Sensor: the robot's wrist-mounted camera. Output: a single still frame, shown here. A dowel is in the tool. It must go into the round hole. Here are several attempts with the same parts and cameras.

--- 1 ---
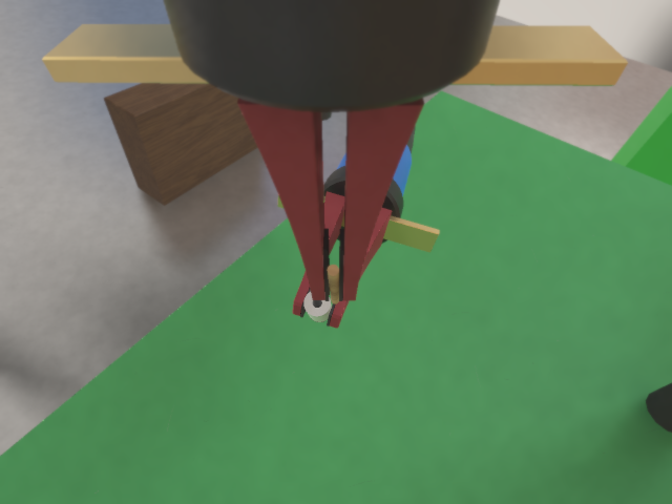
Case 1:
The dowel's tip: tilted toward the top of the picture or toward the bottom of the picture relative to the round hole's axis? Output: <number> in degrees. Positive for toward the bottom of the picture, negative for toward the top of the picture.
0
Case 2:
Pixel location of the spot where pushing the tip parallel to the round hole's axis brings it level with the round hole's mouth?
(335, 303)
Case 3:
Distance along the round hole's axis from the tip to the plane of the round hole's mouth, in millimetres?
Hard to tell from nearly end-on: roughly 0 to 22 mm. A look from the side would settle it.

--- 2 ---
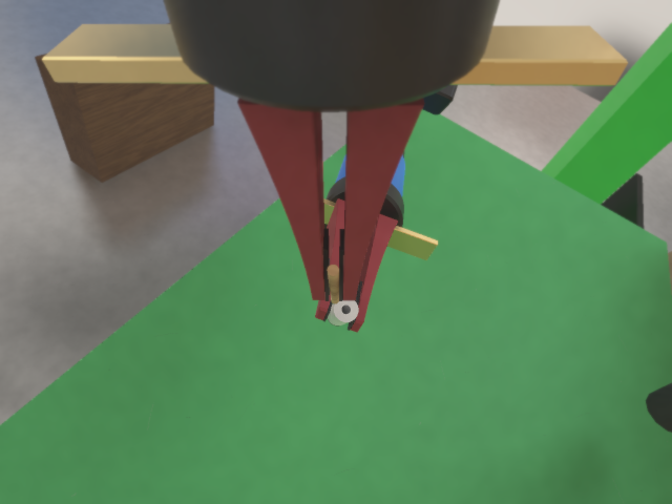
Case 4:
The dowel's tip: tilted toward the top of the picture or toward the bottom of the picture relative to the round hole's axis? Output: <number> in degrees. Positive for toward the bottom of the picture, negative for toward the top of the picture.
2
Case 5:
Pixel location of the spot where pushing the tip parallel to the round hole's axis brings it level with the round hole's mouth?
(328, 305)
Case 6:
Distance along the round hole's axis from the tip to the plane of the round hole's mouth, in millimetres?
Hard to tell from nearly end-on: roughly 12 to 36 mm. A look from the side would settle it.

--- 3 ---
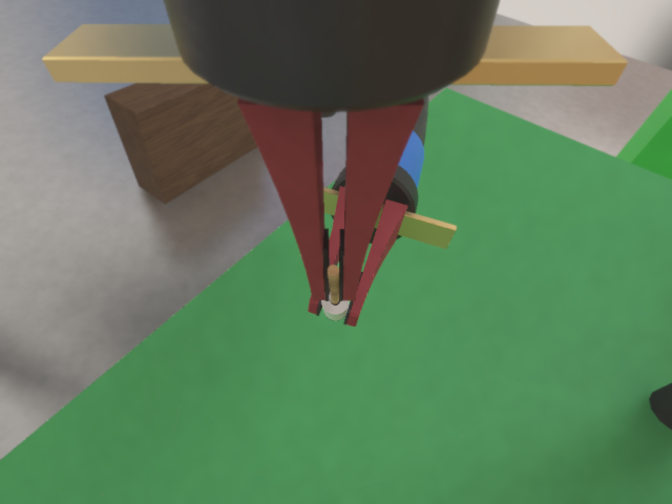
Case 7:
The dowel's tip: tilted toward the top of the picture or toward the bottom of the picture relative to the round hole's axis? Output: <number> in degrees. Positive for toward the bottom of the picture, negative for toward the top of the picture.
0
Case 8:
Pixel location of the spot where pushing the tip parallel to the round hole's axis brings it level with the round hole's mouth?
(334, 300)
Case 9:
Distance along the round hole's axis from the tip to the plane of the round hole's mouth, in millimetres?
Hard to tell from nearly end-on: roughly 0 to 12 mm. A look from the side would settle it.
